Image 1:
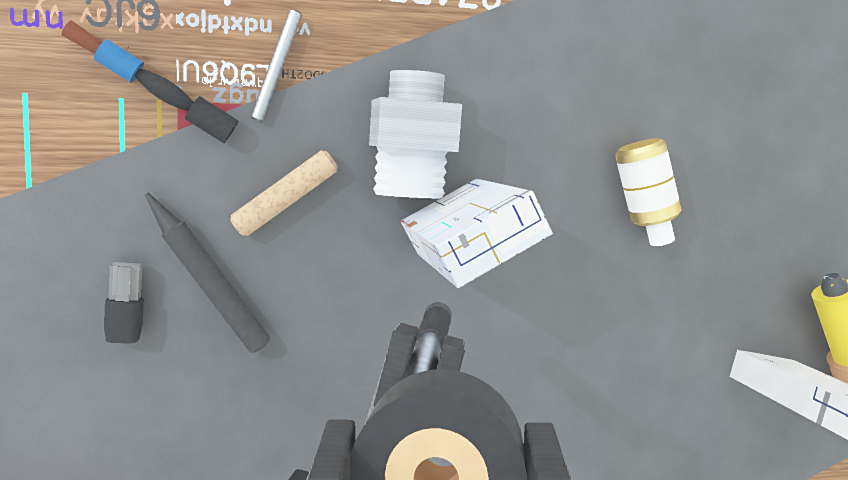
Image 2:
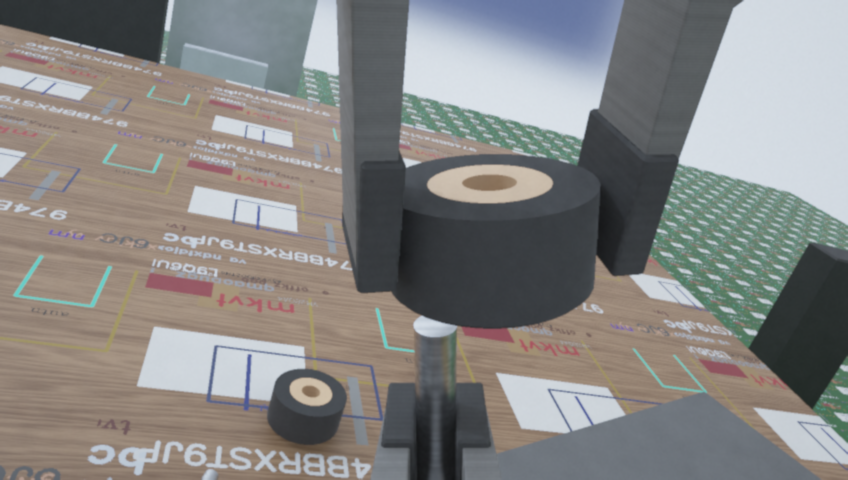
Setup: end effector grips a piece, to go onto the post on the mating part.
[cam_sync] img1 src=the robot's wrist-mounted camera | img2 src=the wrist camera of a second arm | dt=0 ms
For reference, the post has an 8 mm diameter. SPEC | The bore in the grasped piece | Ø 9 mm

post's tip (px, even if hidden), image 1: (410, 405)
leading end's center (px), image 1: (443, 446)
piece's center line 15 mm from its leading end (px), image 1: (437, 473)
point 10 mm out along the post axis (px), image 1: (405, 422)
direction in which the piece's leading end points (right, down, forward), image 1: [0.11, -0.06, 0.99]
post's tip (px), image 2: (435, 324)
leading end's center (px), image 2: (489, 280)
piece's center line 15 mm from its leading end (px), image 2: (489, 198)
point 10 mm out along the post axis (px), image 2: (435, 277)
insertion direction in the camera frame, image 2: [0.01, 0.90, 0.43]
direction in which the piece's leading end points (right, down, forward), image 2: [0.04, 0.92, 0.38]
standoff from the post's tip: 11 mm
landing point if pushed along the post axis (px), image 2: (488, 333)
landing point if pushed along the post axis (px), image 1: (446, 427)

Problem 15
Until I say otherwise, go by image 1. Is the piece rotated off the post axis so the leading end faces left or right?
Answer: right

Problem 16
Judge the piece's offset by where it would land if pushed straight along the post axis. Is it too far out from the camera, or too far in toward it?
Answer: Too far out from the camera, 3 mm.

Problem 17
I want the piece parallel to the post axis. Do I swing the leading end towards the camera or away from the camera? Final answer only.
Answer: towards

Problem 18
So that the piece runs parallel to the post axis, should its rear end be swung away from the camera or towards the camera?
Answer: away

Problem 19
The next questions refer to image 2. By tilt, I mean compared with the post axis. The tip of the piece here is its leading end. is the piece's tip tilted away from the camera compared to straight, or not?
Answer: no
